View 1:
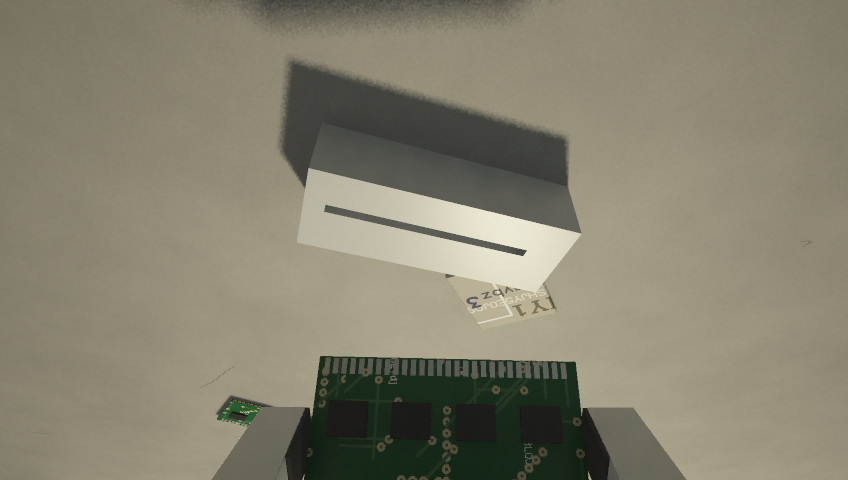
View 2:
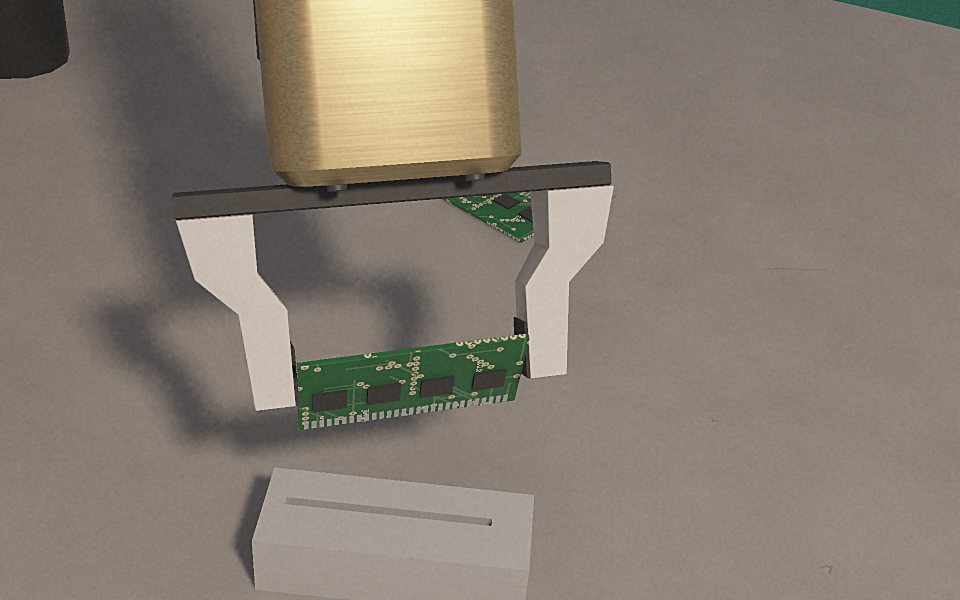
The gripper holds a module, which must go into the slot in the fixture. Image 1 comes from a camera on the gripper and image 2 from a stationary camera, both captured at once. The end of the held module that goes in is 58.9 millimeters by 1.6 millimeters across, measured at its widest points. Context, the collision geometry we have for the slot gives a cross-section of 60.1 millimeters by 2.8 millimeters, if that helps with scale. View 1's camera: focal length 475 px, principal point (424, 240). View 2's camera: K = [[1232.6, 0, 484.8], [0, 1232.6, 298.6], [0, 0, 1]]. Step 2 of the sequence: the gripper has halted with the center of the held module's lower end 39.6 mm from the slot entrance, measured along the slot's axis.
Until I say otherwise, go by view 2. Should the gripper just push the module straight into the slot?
No. Swing the module's rear end 2.1° left and 16.4° away from the camera, pivoting on its leading end. Twist it 19.0° clockwise, as seen from its rear end. Move the module 4.6 mm left and 1.1 mm away from the camera. Then push it straight in.
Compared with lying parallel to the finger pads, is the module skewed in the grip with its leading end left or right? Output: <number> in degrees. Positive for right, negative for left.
1.5
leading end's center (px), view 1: (446, 359)
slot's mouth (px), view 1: (429, 231)
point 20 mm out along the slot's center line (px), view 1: (428, 287)
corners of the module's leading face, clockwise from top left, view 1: (323, 355), (571, 361), (569, 362), (325, 357)
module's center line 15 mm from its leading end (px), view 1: (445, 428)
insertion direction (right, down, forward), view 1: [0.02, -0.73, 0.69]
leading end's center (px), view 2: (408, 413)
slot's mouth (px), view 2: (388, 511)
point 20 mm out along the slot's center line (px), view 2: (389, 461)
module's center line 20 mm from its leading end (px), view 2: (412, 372)
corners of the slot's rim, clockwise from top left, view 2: (286, 496), (492, 518), (491, 526), (284, 503)
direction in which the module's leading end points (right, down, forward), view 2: [-0.11, 0.59, 0.80]
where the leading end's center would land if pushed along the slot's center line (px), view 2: (404, 514)
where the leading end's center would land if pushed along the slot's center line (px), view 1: (444, 236)
